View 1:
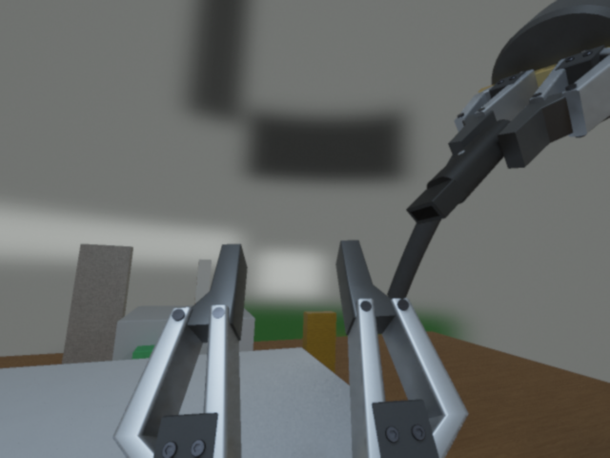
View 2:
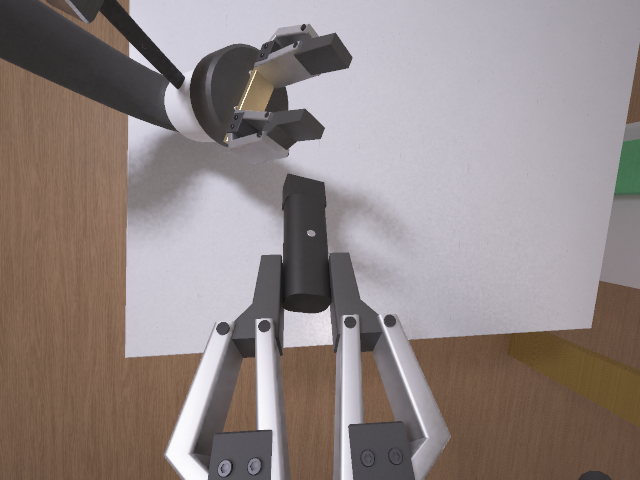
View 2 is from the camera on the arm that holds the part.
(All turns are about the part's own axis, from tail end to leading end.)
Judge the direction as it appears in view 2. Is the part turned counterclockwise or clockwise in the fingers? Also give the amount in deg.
clockwise, 19°
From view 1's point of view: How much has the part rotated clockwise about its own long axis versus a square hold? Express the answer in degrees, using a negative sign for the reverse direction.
-19
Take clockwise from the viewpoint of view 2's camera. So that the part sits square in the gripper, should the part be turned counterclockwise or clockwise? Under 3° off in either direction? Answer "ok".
counterclockwise
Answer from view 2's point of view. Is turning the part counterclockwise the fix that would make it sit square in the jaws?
yes
